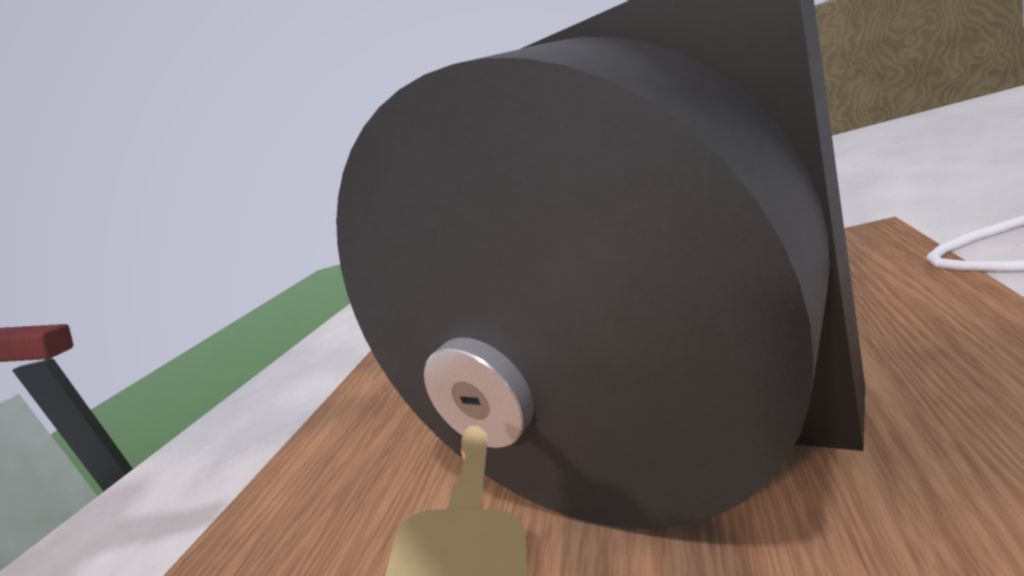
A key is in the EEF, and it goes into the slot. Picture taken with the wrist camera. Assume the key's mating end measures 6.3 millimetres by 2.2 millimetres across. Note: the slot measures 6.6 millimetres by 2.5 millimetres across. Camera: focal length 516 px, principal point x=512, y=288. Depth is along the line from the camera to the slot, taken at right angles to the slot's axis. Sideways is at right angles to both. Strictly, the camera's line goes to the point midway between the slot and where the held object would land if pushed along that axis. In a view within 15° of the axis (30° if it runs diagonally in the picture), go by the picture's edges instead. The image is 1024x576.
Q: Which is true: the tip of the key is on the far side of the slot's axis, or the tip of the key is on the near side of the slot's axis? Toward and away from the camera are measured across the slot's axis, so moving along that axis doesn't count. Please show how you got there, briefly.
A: Tip at x=474, y=429, slot at x=470, y=400
Gap along the axis ≈ 11.5 mm
Pushed straight in, it lands at x=500, y=399
Its miss has a component of 21.4 px to the near side
Scale that way ≈ 2.35 px/mm
Offset = 21.4 / 2.35 = 9.1 mm
Final answer: near side
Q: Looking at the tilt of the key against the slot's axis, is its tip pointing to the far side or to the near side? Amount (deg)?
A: far side, 27°
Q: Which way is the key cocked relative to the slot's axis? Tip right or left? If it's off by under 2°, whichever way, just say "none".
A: left
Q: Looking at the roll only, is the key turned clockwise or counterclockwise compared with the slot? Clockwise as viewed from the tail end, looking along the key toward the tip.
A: clockwise
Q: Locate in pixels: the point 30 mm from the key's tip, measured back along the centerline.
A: x=462, y=531
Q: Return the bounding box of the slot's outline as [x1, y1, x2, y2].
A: [459, 396, 481, 405]
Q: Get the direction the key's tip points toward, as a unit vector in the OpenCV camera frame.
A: [0.00, -0.34, 0.94]
